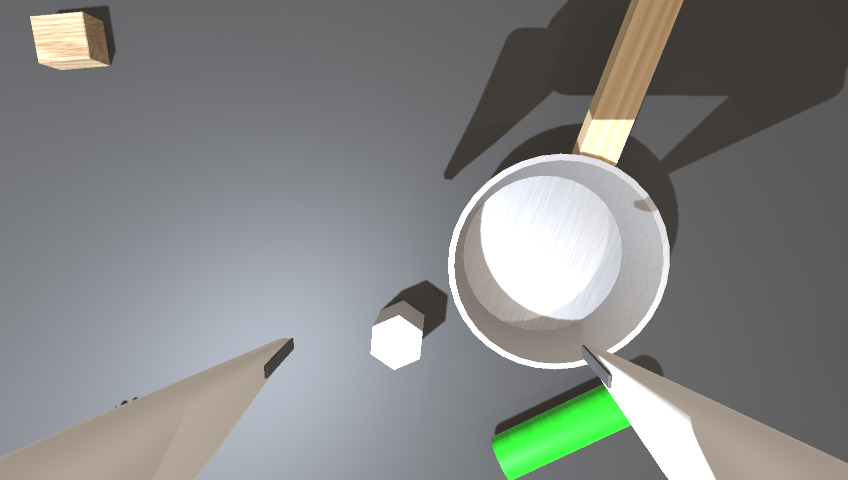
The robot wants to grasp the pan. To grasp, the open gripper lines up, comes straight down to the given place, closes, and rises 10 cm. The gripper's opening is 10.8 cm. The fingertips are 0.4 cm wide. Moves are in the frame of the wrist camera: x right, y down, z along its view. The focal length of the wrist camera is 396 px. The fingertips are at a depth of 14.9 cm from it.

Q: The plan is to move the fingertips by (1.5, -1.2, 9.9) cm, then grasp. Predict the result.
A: It swings in the fingers, since they grip too far from its center of mass.

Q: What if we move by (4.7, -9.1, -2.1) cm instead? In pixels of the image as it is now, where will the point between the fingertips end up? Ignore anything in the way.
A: (583, 82)

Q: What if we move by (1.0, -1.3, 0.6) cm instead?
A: (459, 309)
